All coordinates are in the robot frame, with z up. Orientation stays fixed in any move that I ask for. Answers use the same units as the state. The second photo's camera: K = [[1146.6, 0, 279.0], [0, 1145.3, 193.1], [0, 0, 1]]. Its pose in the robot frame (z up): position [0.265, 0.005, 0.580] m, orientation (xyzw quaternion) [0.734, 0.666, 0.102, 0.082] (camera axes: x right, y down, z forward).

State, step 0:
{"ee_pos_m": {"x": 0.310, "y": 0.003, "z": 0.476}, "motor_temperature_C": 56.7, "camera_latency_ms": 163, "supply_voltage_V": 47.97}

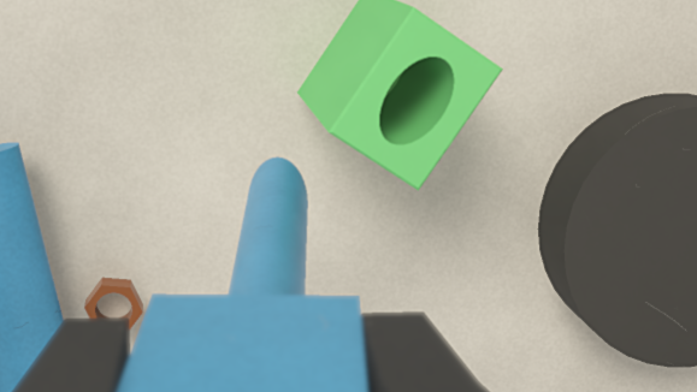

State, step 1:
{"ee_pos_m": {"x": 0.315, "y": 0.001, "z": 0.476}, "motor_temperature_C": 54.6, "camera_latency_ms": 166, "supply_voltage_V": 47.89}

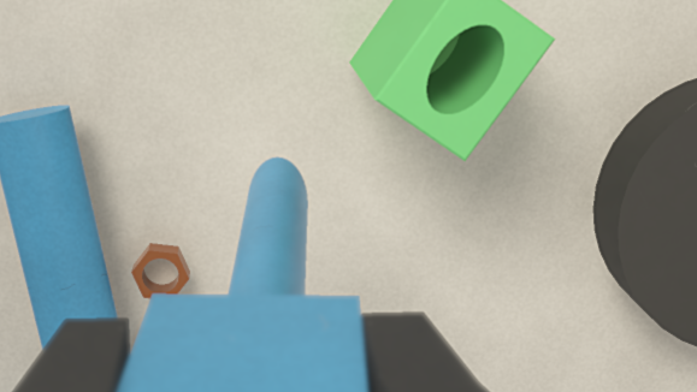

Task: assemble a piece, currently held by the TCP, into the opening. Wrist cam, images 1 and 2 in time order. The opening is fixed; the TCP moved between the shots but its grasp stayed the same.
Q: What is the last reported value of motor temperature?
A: 54.6 C
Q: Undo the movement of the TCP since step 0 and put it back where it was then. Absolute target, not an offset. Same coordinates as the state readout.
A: {"x": 0.310, "y": 0.003, "z": 0.476}
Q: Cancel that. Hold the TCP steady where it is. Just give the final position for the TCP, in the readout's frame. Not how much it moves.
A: {"x": 0.315, "y": 0.001, "z": 0.476}
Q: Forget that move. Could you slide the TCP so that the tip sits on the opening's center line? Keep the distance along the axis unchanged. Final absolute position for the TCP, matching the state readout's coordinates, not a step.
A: {"x": 0.297, "y": 0.032, "z": 0.476}
